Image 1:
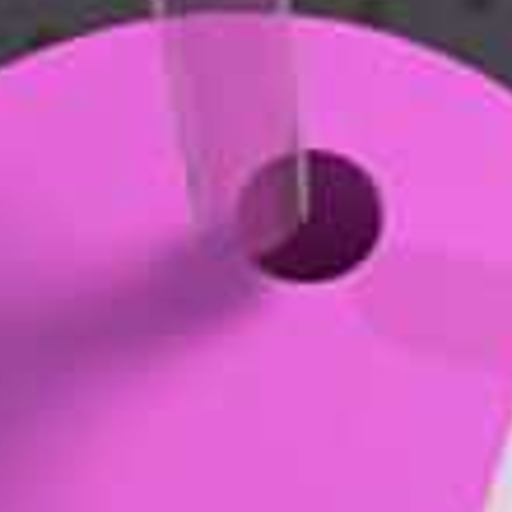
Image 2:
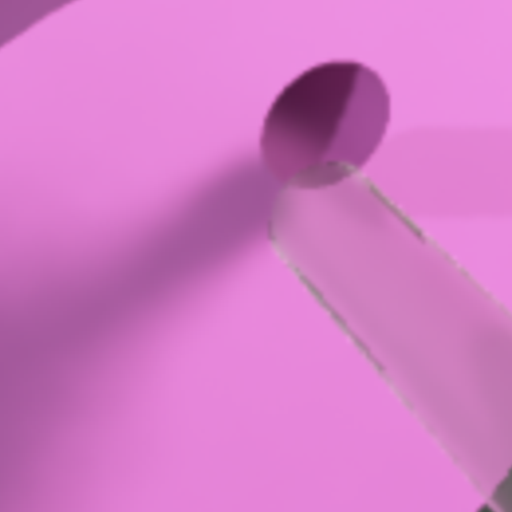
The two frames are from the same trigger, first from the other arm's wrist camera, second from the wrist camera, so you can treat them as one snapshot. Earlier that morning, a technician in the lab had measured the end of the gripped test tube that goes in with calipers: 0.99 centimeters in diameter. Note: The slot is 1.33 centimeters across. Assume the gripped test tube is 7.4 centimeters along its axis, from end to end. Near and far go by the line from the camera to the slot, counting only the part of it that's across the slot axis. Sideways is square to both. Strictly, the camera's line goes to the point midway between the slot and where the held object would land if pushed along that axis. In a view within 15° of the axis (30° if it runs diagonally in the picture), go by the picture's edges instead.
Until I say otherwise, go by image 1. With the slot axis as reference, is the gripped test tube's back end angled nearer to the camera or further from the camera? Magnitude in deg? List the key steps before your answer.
If it were straight, the gripped test tube would be seen about 26° from end-on
It's seen about 32° from end-on
Its back end leans 32 - 26 = 6° further from the camera, so its tip points nearer to the camera
=> Further, 6°
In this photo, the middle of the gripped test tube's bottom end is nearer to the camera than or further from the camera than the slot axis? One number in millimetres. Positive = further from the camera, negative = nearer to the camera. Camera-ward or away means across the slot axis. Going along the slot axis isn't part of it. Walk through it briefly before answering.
Image 1: tip at (250, 207), slot at (309, 216)
Image 2: tip at (317, 210), slot at (327, 124)
Let g be the gap along the axis, d the offset away from image 1's camera, and s the offset to the right in image 1
s ≈ -4.8 mm
In image 1 it looks 1.5 mm out along the axis: 0.44 g + 0.9 d + 0.02 s = 1.5
In image 2 it looks 5.2 mm out along the axis: 0.6 g - 0.75 d + 0.29 s = 5.2
Solving: g = 8.2 mm, d = -2.2 mm
=> -2.2
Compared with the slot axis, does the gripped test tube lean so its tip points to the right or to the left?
Left
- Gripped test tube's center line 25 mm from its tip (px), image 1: (225, 36)
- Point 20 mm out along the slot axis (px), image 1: (291, 109)
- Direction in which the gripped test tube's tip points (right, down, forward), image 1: [-0.04, 0.53, 0.85]
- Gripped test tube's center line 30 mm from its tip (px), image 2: (478, 379)
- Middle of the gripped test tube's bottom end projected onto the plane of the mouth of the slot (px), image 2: (284, 166)
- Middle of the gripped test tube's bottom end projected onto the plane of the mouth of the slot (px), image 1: (260, 249)
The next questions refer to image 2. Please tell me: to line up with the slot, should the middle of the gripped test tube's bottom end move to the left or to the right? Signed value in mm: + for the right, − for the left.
5.3
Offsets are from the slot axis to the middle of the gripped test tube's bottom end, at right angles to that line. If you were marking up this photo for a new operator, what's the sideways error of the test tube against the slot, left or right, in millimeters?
Left, 5.3 mm
